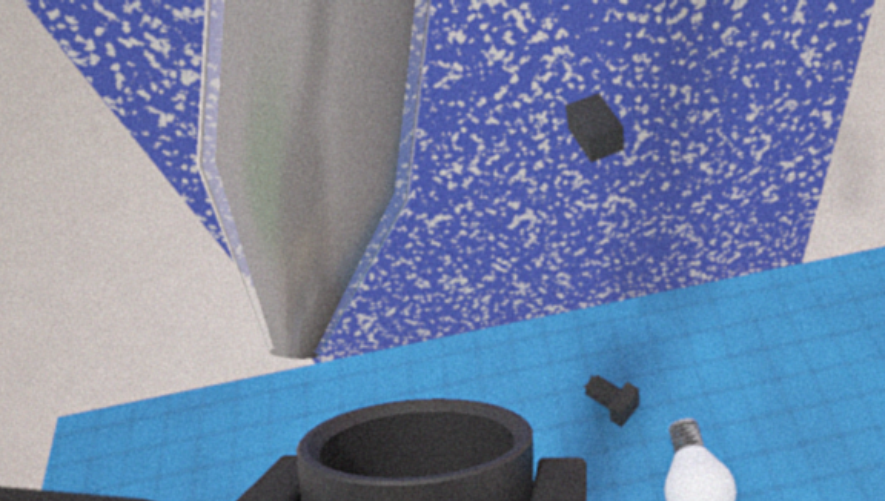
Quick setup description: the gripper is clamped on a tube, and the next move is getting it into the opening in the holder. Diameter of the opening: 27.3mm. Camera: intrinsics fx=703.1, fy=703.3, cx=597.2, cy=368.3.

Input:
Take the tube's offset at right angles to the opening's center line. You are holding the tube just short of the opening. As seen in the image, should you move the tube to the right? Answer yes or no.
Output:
Yes
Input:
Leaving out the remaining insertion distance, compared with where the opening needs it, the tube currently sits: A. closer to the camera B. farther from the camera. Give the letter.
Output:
B
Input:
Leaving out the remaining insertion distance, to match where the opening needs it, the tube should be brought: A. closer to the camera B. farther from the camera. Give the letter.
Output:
A
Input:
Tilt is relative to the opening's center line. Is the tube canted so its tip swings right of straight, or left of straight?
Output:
Left
